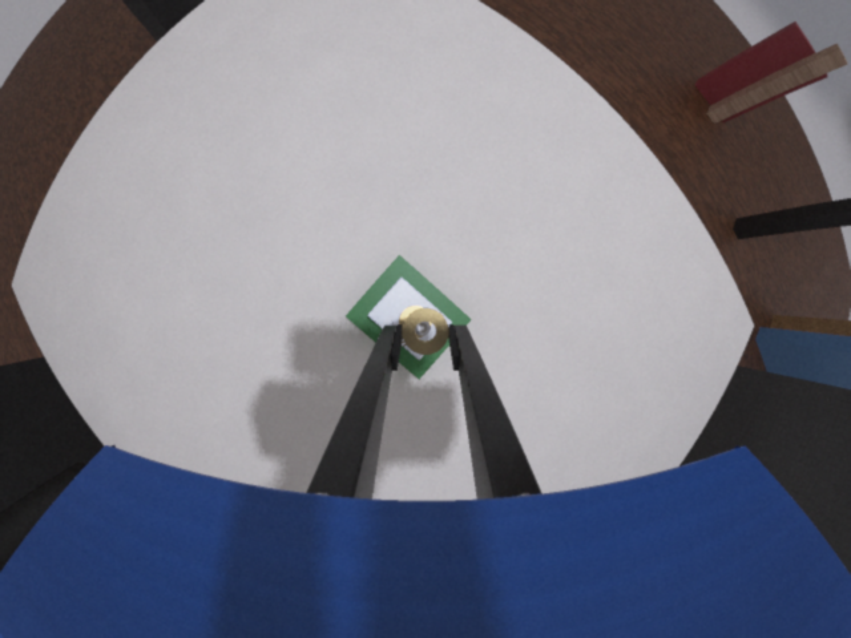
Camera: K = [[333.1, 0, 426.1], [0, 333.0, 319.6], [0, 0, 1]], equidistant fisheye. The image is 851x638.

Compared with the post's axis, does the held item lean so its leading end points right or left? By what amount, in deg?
Hard to tell from this view: somewhere between 16 degrees left and 17 degrees right. I'd look again from closer, or from another side.
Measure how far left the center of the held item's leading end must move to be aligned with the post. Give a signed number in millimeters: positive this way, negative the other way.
-0.3
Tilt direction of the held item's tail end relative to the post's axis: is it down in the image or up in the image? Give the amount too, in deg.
Can't tell exactly from this view: somewhere between 26 degrees up and 7 degrees down. A closer look or another angle would help.
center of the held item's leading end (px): x=425, y=330
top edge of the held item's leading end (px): x=425, y=307
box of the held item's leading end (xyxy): [402, 307, 448, 352]
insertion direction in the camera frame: [-0.11, -0.06, 0.99]
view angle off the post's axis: 8 degrees
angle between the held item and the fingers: 15 degrees
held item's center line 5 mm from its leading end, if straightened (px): x=426, y=331
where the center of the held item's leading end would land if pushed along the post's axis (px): x=422, y=327
